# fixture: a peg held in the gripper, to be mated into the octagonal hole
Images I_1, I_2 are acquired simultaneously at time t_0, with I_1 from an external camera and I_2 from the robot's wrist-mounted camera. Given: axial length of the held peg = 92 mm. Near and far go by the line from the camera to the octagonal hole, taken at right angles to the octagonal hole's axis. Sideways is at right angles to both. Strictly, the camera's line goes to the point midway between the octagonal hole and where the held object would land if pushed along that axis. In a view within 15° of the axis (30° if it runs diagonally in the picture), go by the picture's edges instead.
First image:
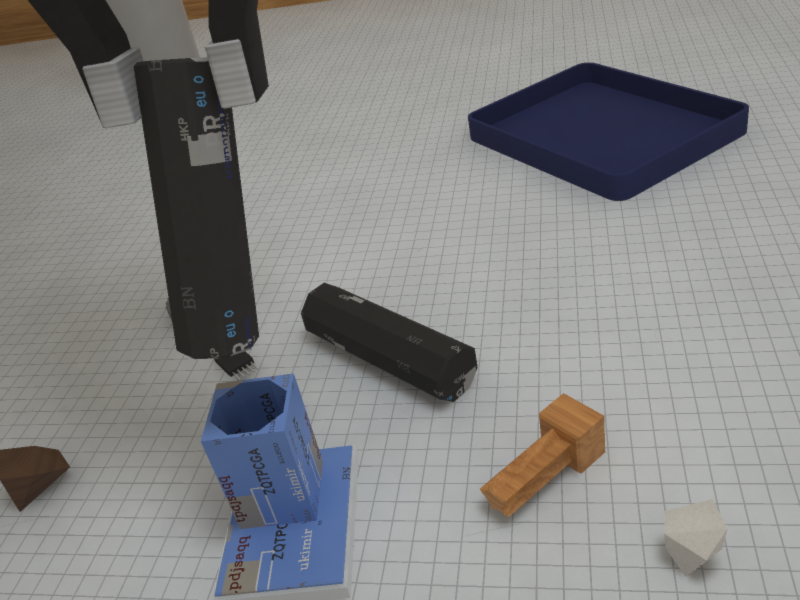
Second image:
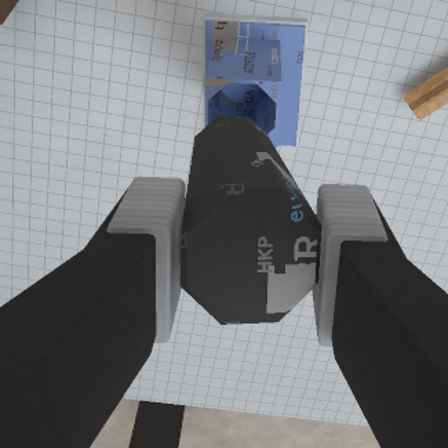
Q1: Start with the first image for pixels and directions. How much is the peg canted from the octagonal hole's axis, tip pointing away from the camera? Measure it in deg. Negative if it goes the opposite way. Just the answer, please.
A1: -16
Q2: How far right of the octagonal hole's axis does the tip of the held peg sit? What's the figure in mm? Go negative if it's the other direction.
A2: -2.1
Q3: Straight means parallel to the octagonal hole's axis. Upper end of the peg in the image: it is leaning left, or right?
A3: right
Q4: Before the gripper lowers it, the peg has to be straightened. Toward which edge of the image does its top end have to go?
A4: Left
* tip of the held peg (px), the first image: [218, 346]
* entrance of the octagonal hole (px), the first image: [248, 406]
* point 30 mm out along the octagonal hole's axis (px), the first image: [223, 341]
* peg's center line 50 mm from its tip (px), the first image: [199, 198]
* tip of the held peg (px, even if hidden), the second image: [231, 151]
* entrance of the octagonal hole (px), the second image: [242, 114]
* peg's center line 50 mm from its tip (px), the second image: [239, 191]
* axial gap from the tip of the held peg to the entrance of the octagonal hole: 28.4 mm
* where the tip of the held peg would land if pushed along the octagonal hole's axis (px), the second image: [236, 114]
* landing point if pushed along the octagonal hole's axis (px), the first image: [242, 407]
